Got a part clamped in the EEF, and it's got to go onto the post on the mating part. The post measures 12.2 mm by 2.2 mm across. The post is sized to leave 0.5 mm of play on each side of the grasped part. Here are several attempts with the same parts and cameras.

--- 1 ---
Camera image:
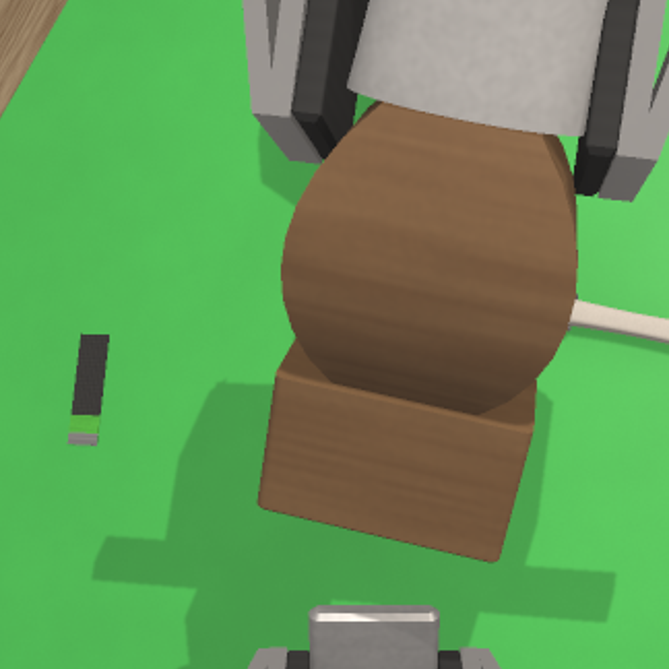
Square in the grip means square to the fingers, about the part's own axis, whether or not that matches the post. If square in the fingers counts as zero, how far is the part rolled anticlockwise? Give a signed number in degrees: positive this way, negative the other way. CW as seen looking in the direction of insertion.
0
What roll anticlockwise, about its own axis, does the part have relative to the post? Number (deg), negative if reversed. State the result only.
-10
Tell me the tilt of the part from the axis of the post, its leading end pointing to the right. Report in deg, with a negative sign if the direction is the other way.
-9

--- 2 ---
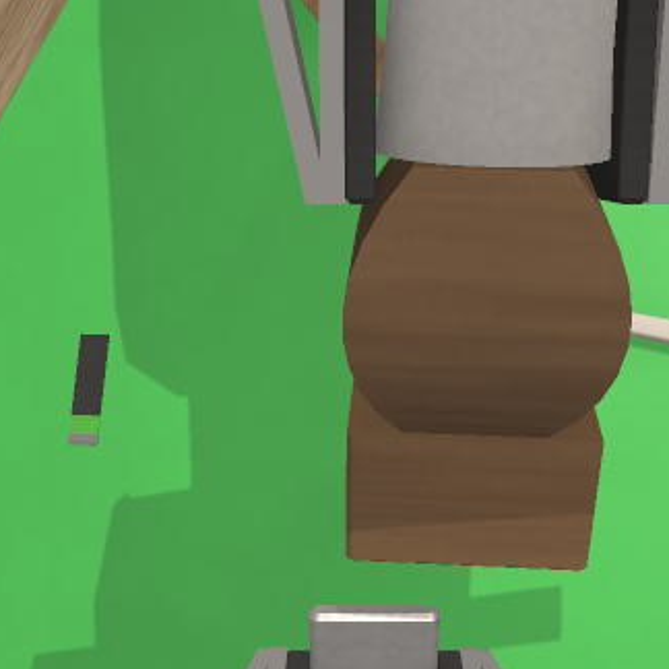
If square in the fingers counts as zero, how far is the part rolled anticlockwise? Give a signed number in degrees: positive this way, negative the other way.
-3
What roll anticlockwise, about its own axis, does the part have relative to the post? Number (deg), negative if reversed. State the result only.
-3
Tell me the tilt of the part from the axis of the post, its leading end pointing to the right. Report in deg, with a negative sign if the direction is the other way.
-1

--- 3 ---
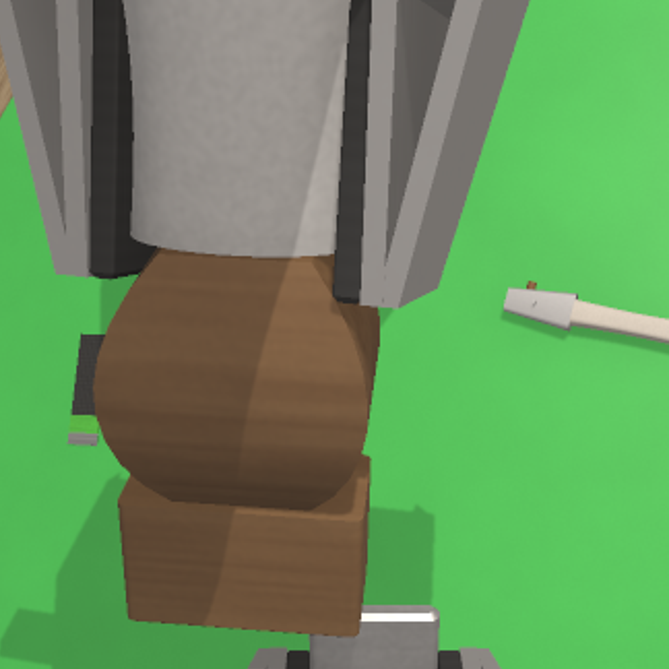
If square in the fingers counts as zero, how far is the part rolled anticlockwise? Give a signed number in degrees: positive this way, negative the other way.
11
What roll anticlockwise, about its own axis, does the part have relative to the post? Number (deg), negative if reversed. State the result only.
-5
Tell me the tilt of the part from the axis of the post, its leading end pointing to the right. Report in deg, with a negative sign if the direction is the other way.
-2

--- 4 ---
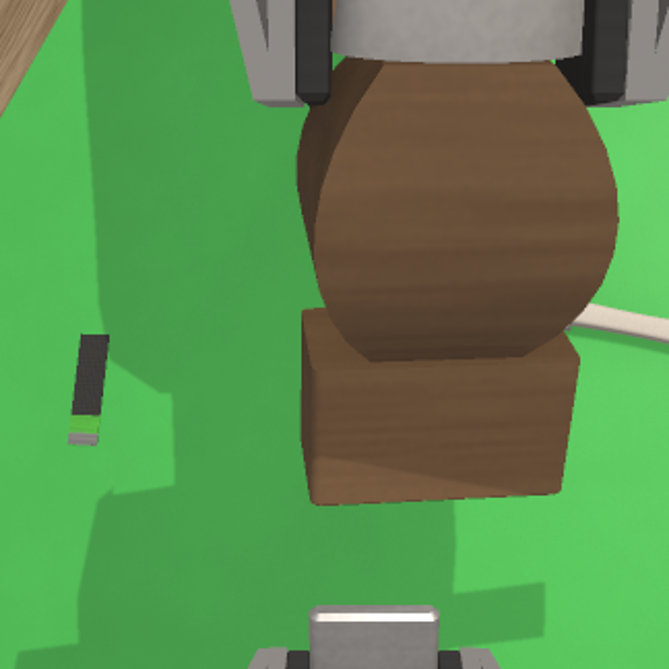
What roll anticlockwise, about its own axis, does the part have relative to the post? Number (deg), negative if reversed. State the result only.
7
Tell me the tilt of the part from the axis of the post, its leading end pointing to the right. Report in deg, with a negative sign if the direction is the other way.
-2
